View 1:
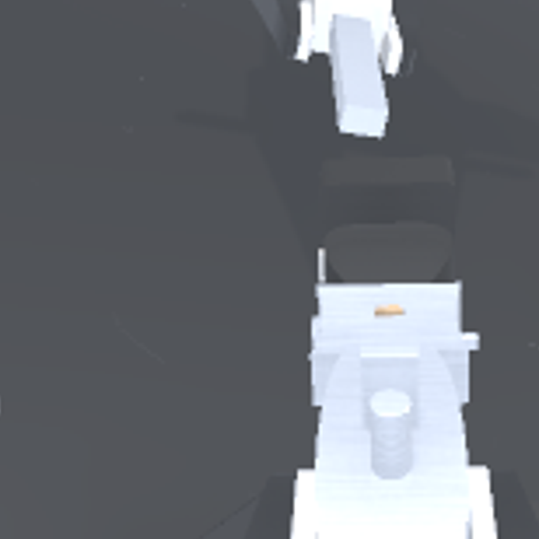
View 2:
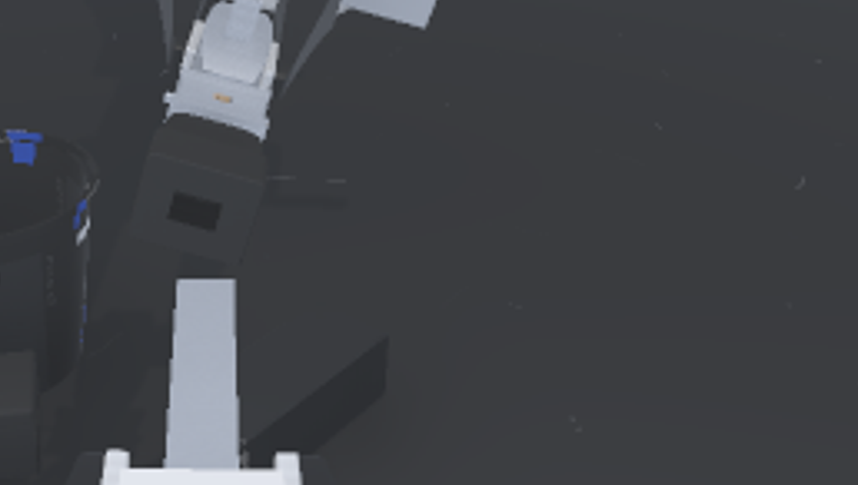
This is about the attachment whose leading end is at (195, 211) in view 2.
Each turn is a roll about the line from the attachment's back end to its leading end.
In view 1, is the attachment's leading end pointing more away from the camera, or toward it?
Away

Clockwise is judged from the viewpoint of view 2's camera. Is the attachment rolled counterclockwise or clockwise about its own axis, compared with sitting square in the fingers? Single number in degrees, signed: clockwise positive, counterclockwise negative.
0
